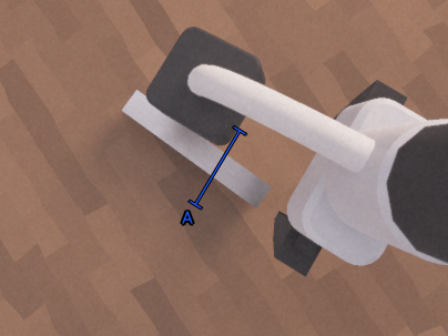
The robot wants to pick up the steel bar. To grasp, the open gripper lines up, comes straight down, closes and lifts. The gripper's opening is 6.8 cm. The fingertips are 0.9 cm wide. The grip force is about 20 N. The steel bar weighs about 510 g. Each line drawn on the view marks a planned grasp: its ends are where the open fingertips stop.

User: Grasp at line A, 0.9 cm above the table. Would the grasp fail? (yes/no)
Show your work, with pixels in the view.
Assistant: Open fingertips: [195, 204] and [239, 130]
Way in: clear.
The fingers overlap it by 1.8 cm from their tips.
Width at the pads: 2.0 cm
Once gripped, the pads press on it about 5° from head-on.
Weight: about 510 g
Center of mass: [195, 148], 2.3 cm horizontally from the middle of where it's gripped
The pads can hold that.
Answer: no
